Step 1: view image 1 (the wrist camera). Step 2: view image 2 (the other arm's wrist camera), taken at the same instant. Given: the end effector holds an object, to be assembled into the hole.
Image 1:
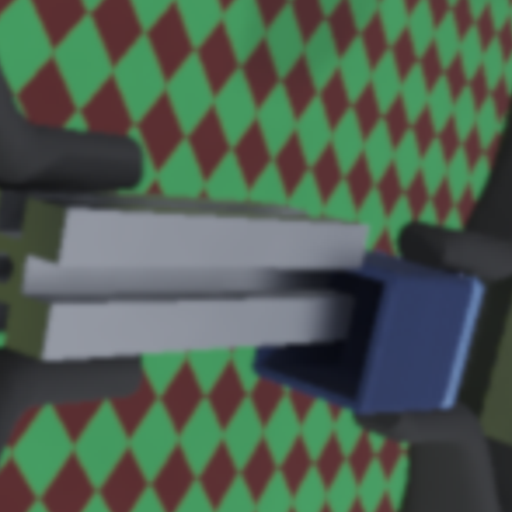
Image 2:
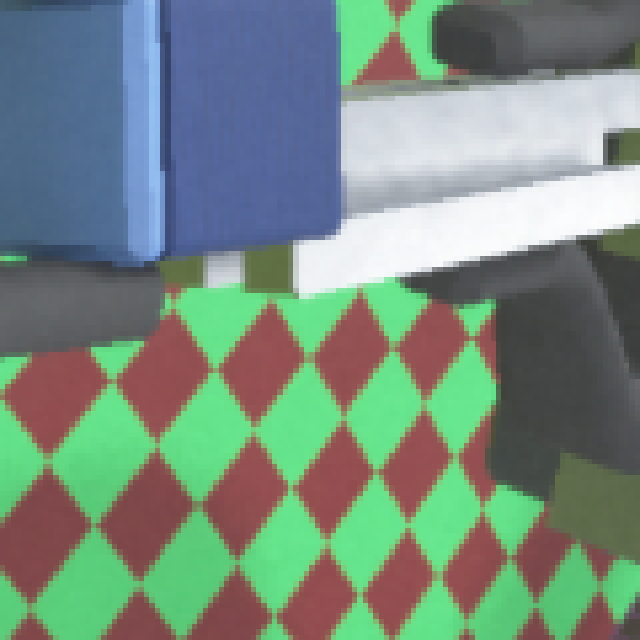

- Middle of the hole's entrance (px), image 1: (320, 325)
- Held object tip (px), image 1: (309, 269)
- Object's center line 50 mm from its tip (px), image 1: (43, 268)
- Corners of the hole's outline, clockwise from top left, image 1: (285, 251), (386, 281), (355, 402), (258, 365)
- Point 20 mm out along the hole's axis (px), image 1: (227, 322)
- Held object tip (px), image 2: (221, 199)
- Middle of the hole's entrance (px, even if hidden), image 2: (246, 116)
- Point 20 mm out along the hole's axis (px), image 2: (386, 109)
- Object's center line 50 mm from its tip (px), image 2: (542, 148)
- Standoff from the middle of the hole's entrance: 0.7 mm
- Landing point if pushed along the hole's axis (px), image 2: (216, 199)
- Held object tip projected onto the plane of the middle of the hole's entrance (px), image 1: (312, 269)
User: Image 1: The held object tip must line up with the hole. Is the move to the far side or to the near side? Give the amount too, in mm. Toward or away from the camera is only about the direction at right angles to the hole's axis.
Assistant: Near side, 1.7 mm
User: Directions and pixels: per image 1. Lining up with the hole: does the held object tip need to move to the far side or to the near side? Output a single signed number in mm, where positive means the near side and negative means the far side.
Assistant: +1.7
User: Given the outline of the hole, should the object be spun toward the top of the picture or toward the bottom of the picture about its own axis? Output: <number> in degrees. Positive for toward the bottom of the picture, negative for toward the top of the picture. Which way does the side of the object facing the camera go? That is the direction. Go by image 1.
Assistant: +1
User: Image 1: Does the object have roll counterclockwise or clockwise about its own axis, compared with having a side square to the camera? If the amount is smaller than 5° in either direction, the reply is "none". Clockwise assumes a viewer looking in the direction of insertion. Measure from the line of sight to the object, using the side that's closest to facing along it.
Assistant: Clockwise
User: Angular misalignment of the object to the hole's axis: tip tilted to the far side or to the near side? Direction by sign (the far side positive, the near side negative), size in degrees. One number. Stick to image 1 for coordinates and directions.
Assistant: +1
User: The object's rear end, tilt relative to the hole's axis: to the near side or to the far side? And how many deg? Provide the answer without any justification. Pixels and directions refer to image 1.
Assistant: Near side, 1°
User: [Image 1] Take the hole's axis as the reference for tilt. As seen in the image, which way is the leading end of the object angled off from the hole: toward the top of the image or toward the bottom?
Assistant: top
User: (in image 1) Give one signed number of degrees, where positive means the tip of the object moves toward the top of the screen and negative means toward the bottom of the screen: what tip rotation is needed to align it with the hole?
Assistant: -3
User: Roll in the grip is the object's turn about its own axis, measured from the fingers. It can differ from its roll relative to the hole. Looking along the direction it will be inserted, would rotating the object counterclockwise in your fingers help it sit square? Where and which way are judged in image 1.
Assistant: Yes
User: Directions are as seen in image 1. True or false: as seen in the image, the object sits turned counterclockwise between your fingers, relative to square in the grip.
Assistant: False
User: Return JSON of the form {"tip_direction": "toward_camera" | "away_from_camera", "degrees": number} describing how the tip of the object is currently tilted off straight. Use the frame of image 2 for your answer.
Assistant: {"tip_direction": "away_from_camera", "degrees": 2}
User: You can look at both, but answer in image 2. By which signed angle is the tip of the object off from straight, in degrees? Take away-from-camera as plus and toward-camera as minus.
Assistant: +2°
